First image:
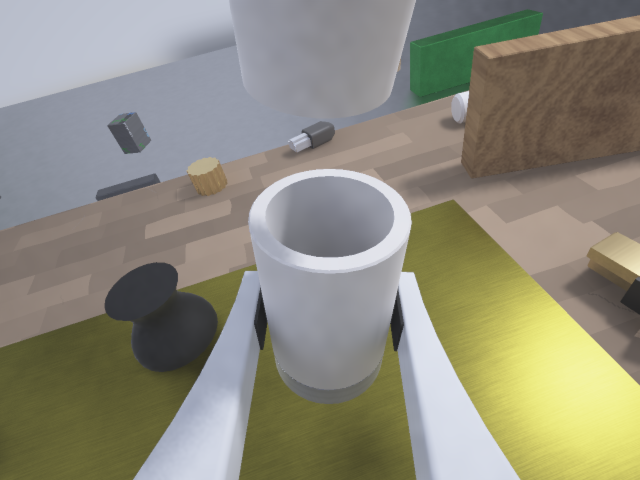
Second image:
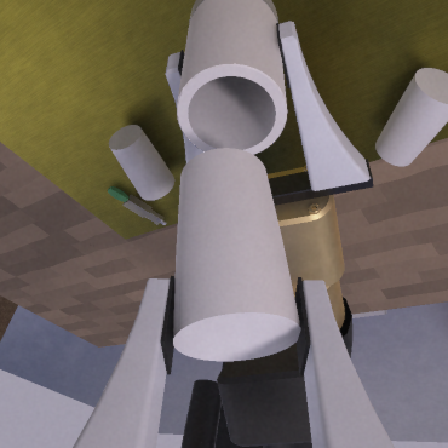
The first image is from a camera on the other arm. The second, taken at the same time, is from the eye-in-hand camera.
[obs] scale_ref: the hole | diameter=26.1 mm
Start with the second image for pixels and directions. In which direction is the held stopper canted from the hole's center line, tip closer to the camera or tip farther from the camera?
Closer

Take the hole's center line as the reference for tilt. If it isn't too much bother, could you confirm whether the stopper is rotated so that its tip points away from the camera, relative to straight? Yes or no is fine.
No

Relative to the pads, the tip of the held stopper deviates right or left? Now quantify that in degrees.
Left, 5.1°

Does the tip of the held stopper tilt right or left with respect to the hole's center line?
Left

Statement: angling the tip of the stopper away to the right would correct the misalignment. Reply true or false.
true

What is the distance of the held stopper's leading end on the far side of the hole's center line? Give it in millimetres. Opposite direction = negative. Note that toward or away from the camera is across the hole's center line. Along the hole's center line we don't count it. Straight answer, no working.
1

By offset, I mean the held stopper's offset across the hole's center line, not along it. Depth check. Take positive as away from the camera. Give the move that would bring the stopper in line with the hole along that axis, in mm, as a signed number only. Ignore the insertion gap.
-1
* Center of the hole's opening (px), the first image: (329, 211)
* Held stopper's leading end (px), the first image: (318, 78)
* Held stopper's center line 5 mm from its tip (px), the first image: (319, 43)
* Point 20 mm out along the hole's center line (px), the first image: (330, 116)
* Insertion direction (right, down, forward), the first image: [0.00, 0.72, 0.70]
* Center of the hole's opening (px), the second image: (231, 116)
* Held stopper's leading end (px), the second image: (223, 179)
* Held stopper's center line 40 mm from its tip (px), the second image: (236, 320)
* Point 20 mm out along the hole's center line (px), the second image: (230, 162)
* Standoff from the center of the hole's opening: 26 mm
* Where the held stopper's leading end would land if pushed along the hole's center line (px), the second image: (226, 118)
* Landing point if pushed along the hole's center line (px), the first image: (320, 212)
